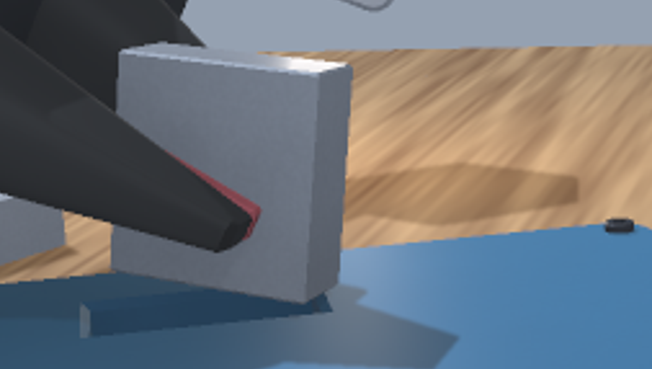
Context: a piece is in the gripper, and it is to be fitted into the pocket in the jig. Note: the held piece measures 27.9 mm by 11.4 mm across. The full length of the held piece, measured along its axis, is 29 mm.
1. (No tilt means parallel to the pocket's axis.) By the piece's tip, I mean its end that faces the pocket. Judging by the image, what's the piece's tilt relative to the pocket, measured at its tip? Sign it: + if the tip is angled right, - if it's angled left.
-8°
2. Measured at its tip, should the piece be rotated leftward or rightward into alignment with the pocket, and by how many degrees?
Rightward, 8°
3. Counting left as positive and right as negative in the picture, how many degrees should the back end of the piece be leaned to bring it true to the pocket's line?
8°
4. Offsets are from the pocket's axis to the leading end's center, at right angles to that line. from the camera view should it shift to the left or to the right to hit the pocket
to the left
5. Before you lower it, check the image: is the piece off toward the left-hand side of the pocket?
No
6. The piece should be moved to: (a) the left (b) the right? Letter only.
a
